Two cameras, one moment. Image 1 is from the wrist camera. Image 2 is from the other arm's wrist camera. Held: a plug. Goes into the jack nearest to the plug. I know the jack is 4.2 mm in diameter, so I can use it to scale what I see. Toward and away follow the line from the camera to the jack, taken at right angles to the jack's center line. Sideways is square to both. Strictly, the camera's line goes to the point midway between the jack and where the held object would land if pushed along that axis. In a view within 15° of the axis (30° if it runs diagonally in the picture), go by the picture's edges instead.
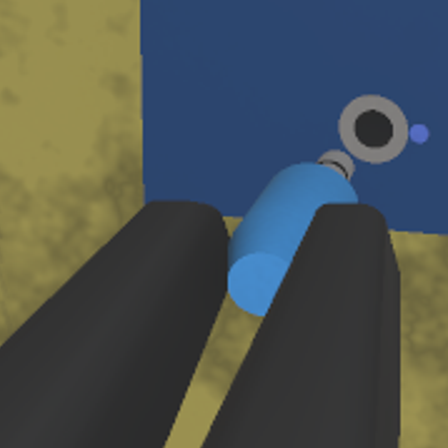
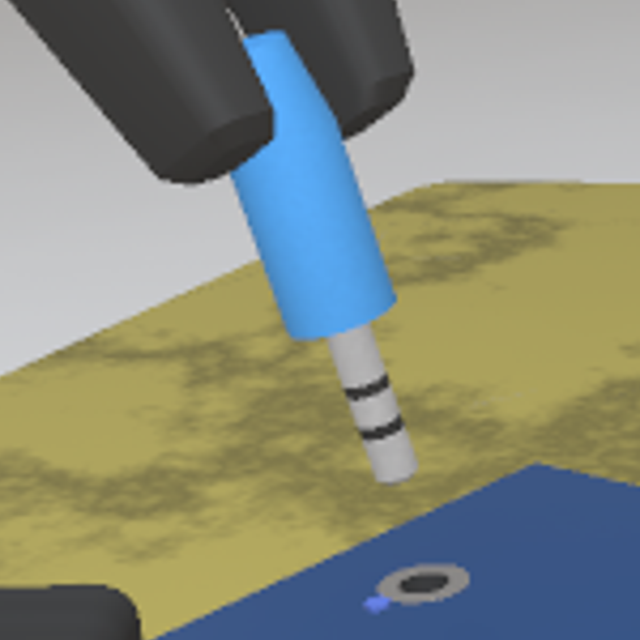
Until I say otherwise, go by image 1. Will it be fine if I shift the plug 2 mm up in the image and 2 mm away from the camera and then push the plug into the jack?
Not yet. That move goes the wrong way. Tilt the plug's tail end 10° up in the image and 5° away from the camera, pivoting on its tip. Shift the plug 2 mm up in the image and 2 mm toward the camera. Then slide it straight in.
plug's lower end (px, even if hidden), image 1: [336, 165]
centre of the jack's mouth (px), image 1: [373, 129]
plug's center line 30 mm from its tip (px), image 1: [276, 263]
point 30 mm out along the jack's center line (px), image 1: [266, 179]
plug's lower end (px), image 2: [399, 478]
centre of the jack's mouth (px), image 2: [424, 583]
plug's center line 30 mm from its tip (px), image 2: [271, 114]
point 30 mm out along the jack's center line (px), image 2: [374, 210]
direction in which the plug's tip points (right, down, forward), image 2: [0.26, 0.88, 0.39]
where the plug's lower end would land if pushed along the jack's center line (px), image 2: [411, 571]
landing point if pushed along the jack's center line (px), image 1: [362, 152]

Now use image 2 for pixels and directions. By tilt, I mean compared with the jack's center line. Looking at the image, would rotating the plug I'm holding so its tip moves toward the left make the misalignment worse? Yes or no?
No

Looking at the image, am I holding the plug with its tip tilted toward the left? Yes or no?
No

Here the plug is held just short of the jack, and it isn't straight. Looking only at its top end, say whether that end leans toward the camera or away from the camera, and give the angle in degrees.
Toward the camera, 2°

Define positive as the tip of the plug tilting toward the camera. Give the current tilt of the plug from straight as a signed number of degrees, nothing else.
-2
